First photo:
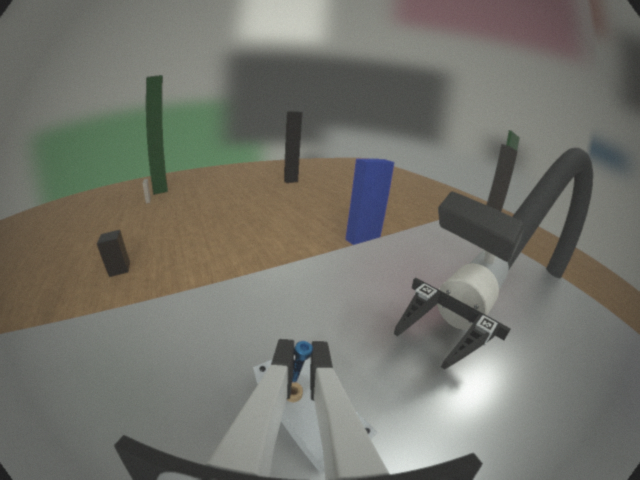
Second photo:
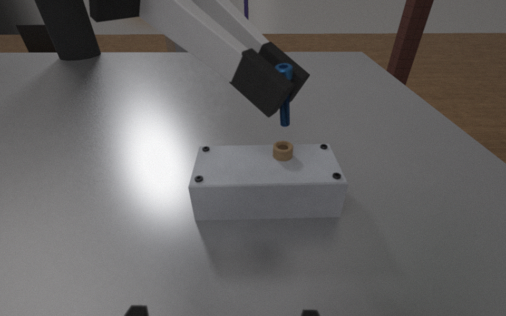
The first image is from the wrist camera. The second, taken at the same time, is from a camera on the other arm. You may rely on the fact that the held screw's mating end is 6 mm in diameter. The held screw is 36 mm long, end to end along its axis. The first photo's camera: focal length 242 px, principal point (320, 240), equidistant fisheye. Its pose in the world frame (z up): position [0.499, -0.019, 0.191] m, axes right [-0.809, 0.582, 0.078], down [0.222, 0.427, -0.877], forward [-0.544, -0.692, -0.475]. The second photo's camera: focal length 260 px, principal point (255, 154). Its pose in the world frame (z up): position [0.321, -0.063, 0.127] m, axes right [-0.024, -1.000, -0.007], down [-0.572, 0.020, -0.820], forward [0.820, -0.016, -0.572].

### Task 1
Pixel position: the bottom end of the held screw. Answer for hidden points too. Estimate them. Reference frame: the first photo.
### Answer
(292, 378)

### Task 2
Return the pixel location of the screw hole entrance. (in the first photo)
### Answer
(293, 389)

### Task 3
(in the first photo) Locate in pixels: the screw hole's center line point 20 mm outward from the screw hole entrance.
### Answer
(293, 375)

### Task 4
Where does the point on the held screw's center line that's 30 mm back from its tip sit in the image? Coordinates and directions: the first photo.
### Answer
(302, 353)

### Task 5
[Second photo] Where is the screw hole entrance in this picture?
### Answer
(283, 145)

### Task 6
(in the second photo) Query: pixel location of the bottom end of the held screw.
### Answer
(285, 124)

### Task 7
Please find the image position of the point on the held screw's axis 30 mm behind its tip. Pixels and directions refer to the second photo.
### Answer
(283, 78)

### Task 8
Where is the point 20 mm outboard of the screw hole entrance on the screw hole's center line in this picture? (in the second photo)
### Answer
(285, 117)

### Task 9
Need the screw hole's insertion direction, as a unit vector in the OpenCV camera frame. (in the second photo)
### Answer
[0.01, 0.82, 0.57]

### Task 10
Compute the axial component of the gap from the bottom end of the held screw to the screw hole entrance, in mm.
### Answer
15.4 mm

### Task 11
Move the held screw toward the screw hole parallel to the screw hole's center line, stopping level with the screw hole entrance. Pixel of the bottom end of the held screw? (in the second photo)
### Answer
(283, 145)

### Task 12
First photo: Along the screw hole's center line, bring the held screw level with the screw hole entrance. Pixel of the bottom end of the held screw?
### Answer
(293, 389)

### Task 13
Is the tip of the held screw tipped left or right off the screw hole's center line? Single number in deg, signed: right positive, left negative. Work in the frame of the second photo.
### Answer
4

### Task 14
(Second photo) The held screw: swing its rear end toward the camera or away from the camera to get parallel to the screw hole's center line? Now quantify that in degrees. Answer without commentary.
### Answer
Away, 8°

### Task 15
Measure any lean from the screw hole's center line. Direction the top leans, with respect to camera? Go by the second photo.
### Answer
Toward the camera.

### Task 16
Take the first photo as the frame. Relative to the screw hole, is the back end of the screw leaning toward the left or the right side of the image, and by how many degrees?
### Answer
Toward the right side, 9 degrees

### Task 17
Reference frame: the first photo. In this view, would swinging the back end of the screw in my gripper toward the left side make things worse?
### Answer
No
